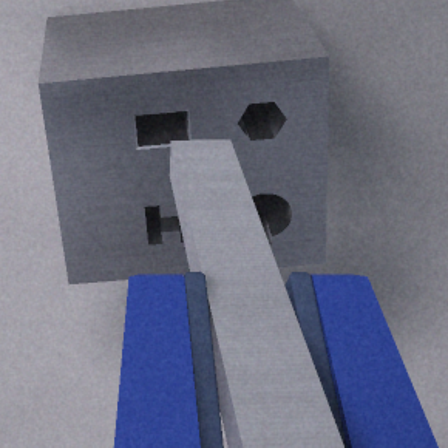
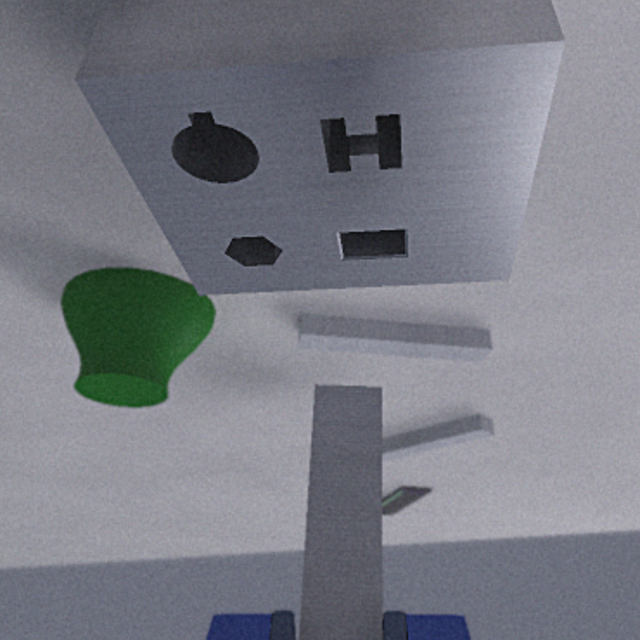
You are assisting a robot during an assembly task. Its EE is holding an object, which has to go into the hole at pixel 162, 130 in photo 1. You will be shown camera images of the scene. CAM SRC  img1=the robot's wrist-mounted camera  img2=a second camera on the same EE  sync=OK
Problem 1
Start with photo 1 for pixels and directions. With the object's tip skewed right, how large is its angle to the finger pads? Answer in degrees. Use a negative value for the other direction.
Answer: -2
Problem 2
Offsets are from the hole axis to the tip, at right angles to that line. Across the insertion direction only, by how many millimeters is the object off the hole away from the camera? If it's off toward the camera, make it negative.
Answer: -6.9 mm
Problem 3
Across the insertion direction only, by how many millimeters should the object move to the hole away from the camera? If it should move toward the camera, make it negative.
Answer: +6.9 mm
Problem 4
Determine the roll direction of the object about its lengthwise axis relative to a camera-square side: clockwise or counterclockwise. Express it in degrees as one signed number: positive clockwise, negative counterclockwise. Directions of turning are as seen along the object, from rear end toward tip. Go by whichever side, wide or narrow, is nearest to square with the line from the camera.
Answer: +17
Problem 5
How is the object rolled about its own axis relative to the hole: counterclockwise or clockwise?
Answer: clockwise
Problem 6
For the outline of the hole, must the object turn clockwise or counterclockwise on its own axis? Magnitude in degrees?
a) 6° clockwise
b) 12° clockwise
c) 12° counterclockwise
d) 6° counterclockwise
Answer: d
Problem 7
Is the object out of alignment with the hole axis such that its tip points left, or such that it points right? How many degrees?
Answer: left, 2°
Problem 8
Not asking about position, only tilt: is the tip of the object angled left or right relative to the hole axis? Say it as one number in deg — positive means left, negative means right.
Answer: +2
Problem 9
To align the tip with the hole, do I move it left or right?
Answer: left
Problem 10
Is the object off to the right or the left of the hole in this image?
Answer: The right
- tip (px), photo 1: (199, 157)
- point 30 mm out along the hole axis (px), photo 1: (181, 249)
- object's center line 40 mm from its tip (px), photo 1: (266, 388)
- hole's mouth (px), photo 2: (373, 245)
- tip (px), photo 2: (348, 393)
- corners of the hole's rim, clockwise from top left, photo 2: (339, 234), (405, 230), (405, 256), (343, 259)
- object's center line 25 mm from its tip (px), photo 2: (341, 612)
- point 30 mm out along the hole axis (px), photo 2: (380, 460)
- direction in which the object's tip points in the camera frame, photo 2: [0.03, -0.81, 0.58]
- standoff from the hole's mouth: 19.1 mm
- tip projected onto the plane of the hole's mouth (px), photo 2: (347, 273)
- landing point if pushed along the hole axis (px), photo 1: (184, 92)
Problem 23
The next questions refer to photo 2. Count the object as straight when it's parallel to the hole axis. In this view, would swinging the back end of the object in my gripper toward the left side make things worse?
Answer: Yes
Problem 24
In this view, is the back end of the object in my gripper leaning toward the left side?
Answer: Yes
